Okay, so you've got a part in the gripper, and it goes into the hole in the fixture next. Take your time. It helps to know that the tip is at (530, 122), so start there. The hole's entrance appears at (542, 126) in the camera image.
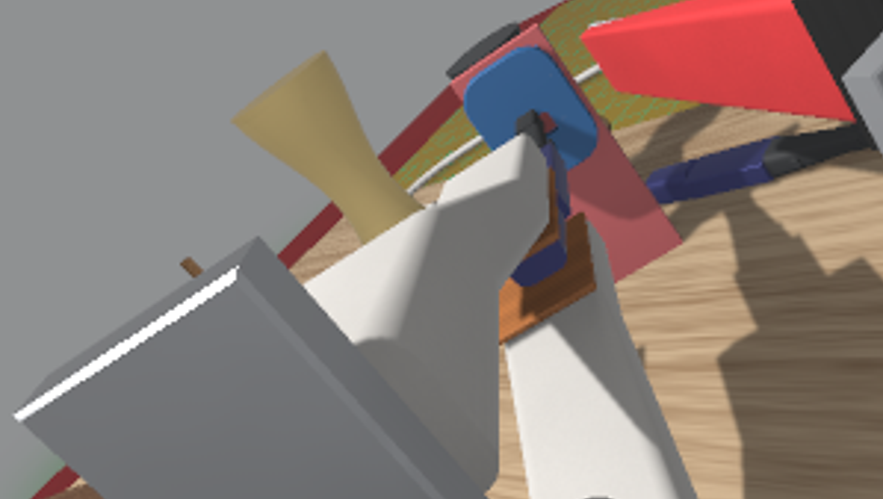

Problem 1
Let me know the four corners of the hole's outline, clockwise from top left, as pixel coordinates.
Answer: (526, 123), (546, 110), (559, 129), (539, 141)
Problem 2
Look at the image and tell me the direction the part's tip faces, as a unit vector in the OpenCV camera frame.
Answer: [0.00, -0.40, 0.92]
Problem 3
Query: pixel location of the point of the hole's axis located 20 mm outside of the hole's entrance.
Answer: (544, 151)
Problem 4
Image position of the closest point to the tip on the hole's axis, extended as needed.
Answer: (543, 126)
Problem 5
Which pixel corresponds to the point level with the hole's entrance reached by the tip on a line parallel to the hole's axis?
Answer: (530, 122)
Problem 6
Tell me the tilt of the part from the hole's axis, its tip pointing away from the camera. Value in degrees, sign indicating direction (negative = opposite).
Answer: 0
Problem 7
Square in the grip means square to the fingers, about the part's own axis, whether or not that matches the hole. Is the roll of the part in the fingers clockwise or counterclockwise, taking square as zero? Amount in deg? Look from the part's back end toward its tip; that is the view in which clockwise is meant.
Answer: Hard to tell from this view: somewhere between 26° clockwise and 6° counterclockwise. A closer look or another angle would help.
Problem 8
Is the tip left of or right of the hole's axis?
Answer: left
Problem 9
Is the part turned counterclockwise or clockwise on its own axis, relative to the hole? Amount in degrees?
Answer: Can't tell exactly from this view: probably between 25° clockwise and 8° counterclockwise. A closer look or another angle would help.
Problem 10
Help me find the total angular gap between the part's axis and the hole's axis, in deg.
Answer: 0°
